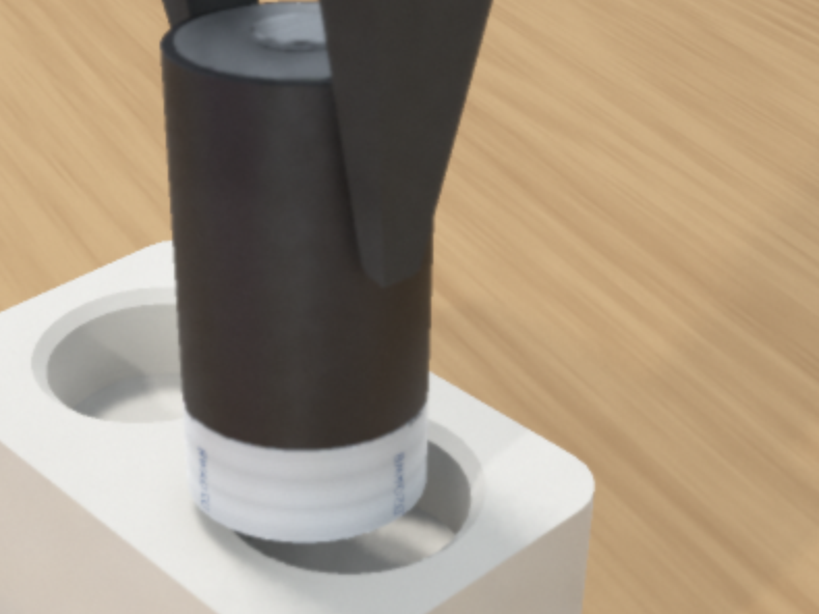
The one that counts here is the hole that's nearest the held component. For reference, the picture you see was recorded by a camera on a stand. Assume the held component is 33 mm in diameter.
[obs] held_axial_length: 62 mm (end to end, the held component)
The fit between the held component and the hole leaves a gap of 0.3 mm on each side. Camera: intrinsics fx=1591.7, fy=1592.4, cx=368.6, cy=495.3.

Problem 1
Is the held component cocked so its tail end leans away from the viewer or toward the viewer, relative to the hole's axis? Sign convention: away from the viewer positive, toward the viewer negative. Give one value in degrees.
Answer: 7
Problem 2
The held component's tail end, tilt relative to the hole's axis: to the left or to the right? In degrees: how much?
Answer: right, 1 degree
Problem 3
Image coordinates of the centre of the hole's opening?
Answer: (351,483)
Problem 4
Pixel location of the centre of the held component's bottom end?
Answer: (306,477)
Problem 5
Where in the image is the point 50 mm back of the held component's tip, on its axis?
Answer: (301,128)
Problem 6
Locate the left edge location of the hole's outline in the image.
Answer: (231,487)
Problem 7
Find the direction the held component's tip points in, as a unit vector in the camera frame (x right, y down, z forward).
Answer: [-0.01, 0.84, 0.54]
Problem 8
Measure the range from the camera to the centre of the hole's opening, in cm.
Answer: 22.2 cm
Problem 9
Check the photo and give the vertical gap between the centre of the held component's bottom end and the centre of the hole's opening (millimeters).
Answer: 1.9 mm
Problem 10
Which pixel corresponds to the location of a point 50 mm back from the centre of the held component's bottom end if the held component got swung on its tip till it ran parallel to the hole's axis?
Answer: (292,147)
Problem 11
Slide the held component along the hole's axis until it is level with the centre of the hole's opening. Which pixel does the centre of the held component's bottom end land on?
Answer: (307,487)
